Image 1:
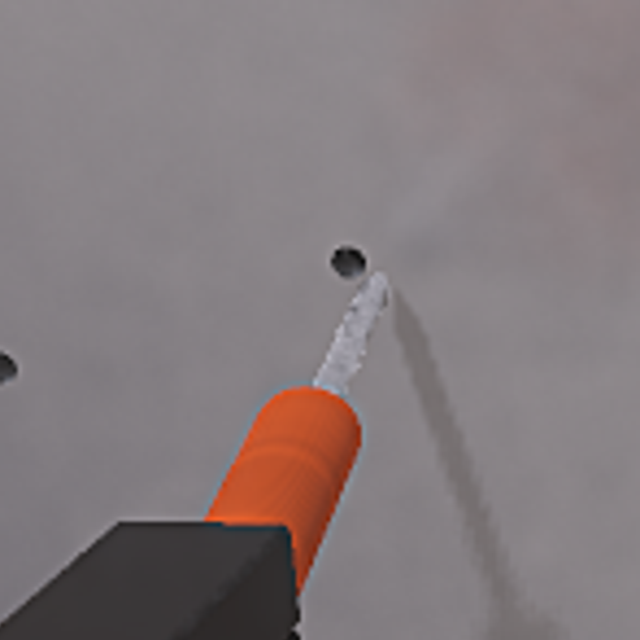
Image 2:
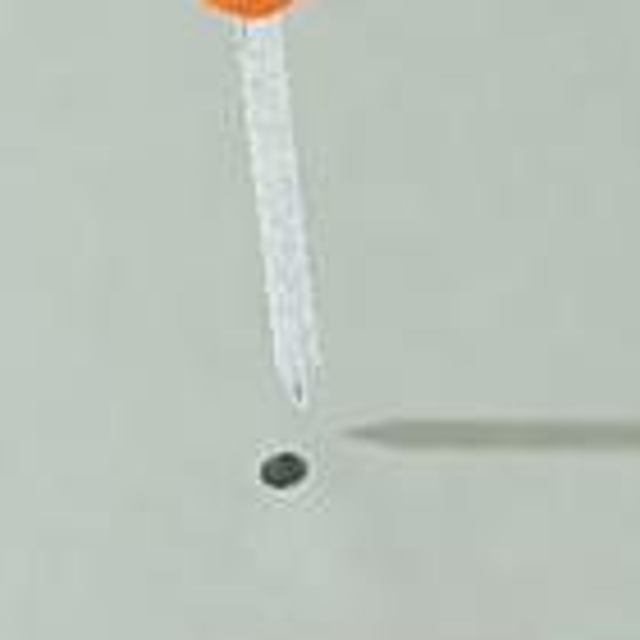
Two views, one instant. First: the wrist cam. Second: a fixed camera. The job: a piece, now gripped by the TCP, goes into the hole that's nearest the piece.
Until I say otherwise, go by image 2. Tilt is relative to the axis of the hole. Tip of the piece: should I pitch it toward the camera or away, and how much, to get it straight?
Away, 5°
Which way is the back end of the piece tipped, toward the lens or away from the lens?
Away from the lens
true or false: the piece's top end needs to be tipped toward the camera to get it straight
true
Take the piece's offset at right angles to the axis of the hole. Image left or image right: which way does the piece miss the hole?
Image right
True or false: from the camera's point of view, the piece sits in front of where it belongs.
False
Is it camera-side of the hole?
No.
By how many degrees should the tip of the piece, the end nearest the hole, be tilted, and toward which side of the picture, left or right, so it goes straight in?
4° to the right
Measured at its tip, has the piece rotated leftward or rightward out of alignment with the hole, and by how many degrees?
Leftward, 4°
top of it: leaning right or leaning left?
right
